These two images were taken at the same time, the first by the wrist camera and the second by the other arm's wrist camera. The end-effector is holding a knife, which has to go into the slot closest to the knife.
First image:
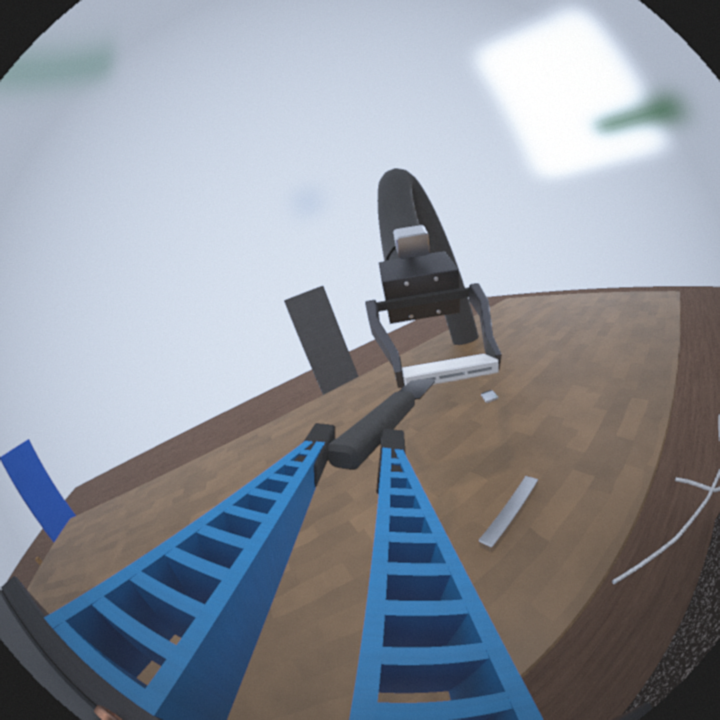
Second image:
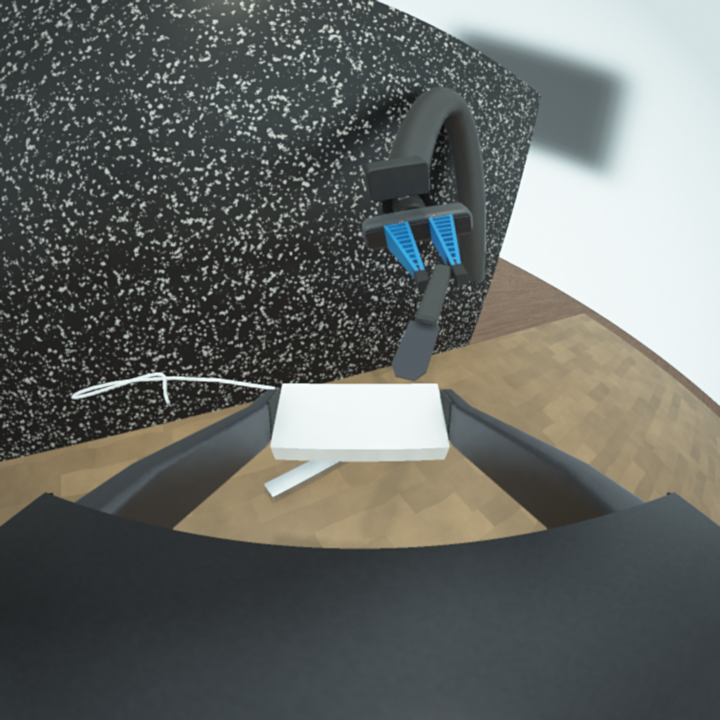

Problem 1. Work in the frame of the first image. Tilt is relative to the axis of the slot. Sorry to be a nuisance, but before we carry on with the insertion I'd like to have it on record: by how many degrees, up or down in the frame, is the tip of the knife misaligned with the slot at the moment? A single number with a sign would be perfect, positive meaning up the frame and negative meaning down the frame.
+2.8°
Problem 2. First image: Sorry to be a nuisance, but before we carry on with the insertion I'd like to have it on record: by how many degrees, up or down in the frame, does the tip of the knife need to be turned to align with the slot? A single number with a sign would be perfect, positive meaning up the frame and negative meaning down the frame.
-2.8°
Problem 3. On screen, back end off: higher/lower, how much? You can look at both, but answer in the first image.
Lower, 2.8°
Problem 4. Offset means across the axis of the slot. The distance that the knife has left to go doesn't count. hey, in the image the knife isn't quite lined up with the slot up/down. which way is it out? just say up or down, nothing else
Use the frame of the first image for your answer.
up
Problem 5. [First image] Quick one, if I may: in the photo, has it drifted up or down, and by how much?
Up, 2.3 mm
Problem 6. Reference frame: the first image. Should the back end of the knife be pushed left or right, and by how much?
Right, 20.3°
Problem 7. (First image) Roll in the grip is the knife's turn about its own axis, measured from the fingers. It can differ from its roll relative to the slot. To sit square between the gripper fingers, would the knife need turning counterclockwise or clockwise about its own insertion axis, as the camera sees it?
Clockwise
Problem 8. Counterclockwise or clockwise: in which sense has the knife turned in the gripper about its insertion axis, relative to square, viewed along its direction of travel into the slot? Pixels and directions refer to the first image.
Counterclockwise
